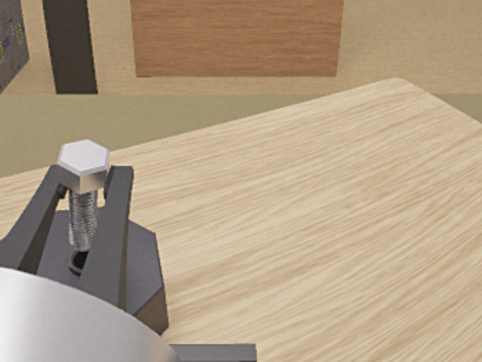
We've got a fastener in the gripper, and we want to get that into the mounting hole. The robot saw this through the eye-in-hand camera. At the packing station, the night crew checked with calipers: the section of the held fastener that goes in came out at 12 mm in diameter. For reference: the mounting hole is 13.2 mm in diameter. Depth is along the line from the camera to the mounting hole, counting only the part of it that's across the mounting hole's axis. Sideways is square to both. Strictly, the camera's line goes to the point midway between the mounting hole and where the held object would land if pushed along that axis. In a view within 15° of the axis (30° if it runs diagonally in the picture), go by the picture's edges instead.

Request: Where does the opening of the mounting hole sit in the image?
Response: (87, 257)

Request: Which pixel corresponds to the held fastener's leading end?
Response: (82, 241)

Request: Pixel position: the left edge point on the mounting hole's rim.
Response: (73, 260)

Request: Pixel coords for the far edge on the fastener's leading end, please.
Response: (80, 232)

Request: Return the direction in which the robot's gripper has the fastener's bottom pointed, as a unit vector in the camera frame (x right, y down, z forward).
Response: [-0.17, 0.85, 0.50]

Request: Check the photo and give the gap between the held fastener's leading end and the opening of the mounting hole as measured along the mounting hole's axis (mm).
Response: 10.2 mm

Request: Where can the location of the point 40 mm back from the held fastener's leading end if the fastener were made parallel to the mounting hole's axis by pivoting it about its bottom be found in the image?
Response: (66, 169)

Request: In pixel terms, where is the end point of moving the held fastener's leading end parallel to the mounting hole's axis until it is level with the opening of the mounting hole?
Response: (86, 257)

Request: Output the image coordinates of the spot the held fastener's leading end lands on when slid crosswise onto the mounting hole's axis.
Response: (83, 242)

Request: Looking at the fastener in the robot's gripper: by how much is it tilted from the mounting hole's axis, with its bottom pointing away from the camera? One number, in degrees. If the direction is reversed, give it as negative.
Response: 7

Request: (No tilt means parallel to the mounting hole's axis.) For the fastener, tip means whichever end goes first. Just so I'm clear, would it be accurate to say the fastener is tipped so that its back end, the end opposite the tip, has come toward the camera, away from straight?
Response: Yes

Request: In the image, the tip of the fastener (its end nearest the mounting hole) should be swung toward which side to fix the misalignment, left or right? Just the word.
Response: right

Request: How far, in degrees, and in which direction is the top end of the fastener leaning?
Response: 9° to the right

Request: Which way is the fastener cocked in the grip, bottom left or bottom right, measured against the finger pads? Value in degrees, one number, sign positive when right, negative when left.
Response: -11

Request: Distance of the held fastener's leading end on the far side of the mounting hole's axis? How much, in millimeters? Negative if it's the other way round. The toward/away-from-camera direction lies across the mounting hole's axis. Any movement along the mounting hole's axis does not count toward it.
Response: 0.3

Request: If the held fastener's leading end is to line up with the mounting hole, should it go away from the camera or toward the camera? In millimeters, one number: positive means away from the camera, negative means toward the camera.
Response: -0.3
